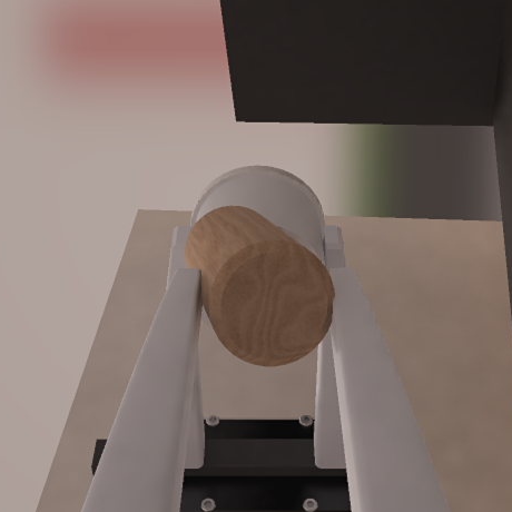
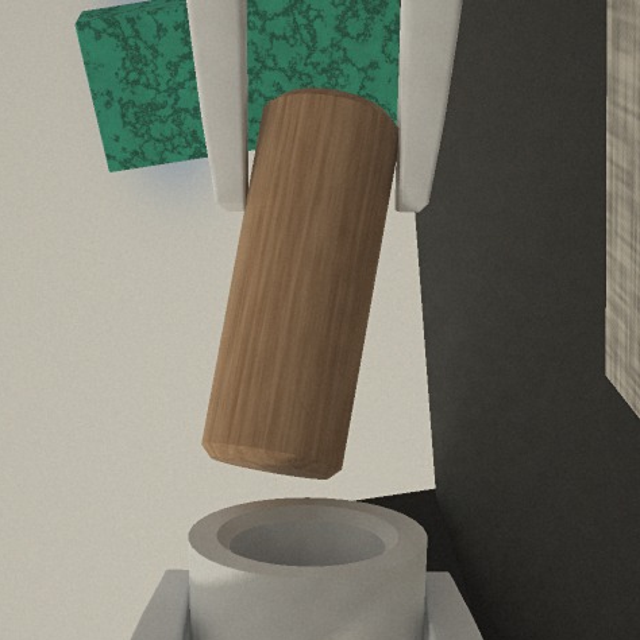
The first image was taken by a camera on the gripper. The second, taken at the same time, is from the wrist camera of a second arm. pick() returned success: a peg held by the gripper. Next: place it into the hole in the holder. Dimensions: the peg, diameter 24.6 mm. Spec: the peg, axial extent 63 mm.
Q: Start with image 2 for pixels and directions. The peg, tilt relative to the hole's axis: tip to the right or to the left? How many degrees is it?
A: left, 10 degrees
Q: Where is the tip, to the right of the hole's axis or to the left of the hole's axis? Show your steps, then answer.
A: Tip at [269, 468], hole at [307, 533]
Gap along the axis ≈ 6.6 mm
Pushed straight in, it lands at [269, 505]
Its miss has a component of 37.8 px to the left
Scale that way ≈ 5.99 px/mm
Offset = 37.8 / 5.99 = 6.3 mm
=> left
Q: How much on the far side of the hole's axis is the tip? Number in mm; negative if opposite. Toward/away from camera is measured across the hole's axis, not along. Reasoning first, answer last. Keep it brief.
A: Image 2: tip at [269, 468], hole at [307, 533]
Image 1: tip at [231, 251], hole at [257, 285]
Let g be the gap along the axis, d the offset away from image 2's camera, and s the offset to the right in image 2
s ≈ -6.3 mm
In image 2 it looks 11.1 mm out along the axis: 0.94 g + 0.34 d + 0.01 s = 11.1
In image 1 it looks -8.6 mm out along the axis: 0.53 g - 0.84 d - 0.03 s = -8.6
Solving: g = 6.6 mm, d = 14.6 mm
=> 14.6
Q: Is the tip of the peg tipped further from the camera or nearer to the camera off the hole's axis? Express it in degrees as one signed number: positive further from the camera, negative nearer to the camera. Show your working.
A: If it were straight, the peg would be seen about 74° from end-on
It's seen about 94° from end-on
Its rear end leans 94 - 74 = 20° further from the camera, so its tip points nearer to the camera
=> -20
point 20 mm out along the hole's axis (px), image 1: [256, 328]
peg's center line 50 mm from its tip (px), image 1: [263, 291]
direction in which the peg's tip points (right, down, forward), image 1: [-0.16, -0.08, 0.98]
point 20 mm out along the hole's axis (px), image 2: [308, 412]
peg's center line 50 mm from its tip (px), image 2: [320, 188]
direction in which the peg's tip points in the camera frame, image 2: [-0.17, 0.98, -0.06]
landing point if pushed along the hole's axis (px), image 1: [232, 239]
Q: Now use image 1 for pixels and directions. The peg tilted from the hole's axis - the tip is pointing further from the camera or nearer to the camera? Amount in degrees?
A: further, 21 degrees
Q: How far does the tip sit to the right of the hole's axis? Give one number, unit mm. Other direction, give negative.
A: -7.2
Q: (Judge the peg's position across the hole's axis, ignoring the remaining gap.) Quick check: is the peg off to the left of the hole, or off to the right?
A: It's off to the left.
